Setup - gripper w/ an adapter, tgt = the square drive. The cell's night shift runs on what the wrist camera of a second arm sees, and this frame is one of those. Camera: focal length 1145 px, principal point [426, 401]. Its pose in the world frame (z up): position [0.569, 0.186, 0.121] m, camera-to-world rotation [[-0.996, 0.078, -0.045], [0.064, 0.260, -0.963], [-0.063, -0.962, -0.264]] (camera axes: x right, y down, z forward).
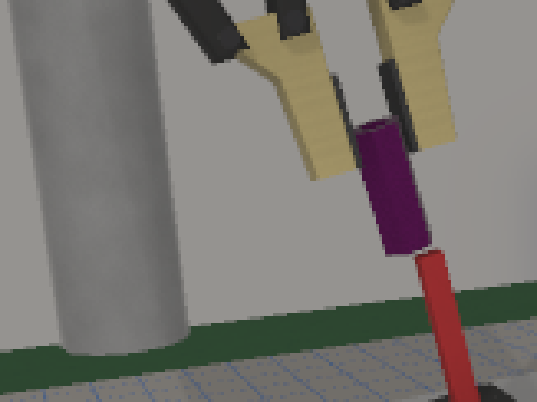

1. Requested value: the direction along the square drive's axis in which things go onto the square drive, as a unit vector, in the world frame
[-0.18, -0.04, -0.98]
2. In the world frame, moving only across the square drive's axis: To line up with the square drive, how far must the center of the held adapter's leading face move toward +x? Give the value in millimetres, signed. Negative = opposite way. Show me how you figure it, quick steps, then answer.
Move to the right ≈ 4.0 mm, along [-0.98, 0.02, 0.18]
Move away from the viewer ≈ -2.3 mm, along [-0.02, -1.00, 0.04]
x: 4.0 × -0.98 + -2.3 × -0.02 = -3.9 mm
Answer: -3.9
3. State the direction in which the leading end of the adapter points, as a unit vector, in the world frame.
[-0.22, -0.17, -0.96]
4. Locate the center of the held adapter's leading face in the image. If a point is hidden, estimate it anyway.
[409, 246]
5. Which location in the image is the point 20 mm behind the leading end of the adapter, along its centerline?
[387, 170]
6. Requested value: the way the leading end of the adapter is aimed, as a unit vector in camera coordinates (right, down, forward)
[0.27, 0.87, 0.42]
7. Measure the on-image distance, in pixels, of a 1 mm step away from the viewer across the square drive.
0.8
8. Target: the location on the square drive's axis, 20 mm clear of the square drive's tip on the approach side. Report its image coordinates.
[408, 174]
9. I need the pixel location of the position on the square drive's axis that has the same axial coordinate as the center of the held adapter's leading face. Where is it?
[425, 244]
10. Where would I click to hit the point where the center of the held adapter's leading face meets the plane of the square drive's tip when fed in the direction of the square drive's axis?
[412, 255]
